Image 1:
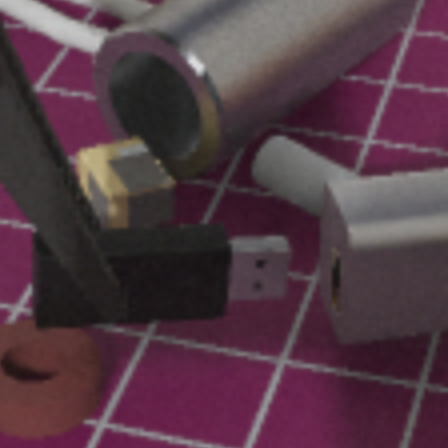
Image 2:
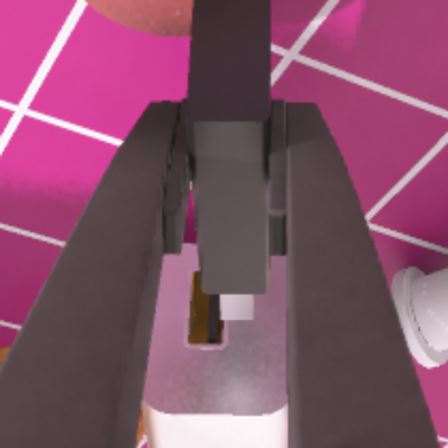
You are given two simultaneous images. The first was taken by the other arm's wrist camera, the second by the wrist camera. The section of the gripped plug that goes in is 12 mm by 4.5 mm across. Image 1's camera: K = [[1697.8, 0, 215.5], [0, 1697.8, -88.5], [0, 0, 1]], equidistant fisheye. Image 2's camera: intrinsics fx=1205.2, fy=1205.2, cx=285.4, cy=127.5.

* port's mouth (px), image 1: [335, 281]
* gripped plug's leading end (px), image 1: [285, 266]
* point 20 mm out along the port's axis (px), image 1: [234, 293]
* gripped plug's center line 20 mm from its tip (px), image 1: [183, 273]
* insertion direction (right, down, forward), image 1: [0.98, -0.07, 0.18]
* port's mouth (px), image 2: [207, 307]
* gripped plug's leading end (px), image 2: [238, 282]
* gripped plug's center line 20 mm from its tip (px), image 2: [235, 203]
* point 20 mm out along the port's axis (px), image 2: [203, 226]
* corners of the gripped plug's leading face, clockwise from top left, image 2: [223, 245], [255, 245], [253, 321], [220, 321]
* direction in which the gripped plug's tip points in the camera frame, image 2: [-0.01, 0.60, 0.80]
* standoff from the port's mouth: 9.0 mm
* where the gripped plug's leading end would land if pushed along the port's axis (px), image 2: [238, 317]
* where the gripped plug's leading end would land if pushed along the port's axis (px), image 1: [330, 261]
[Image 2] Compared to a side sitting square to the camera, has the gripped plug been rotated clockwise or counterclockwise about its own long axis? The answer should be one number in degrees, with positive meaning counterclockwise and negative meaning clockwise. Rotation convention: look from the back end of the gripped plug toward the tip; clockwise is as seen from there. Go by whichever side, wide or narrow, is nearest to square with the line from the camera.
-3
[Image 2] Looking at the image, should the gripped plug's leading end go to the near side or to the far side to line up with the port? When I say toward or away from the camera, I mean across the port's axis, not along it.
far side
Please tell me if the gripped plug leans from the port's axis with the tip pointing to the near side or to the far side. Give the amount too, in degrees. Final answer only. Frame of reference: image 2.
4° to the far side
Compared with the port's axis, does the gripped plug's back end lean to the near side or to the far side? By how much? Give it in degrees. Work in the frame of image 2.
4° to the near side
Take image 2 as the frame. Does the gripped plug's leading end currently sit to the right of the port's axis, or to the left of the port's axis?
right
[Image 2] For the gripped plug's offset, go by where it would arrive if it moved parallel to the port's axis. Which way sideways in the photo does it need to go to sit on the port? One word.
left
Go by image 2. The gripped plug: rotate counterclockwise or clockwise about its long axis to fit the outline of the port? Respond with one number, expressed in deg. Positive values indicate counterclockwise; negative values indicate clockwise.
0
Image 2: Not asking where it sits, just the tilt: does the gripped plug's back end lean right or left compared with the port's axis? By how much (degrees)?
1° left
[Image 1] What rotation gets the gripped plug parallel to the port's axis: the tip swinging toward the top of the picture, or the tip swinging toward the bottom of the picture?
up
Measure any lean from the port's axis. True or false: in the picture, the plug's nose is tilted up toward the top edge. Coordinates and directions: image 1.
False
